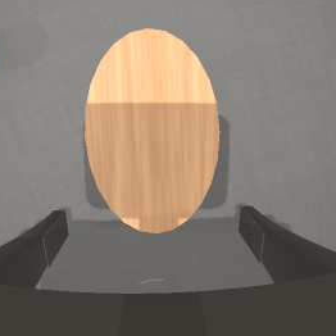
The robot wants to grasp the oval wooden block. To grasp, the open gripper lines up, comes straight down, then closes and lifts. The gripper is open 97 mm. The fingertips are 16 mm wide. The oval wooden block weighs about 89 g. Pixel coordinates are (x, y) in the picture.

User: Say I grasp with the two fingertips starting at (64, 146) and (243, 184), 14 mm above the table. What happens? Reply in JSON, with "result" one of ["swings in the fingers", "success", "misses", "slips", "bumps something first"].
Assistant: {"result": "success"}
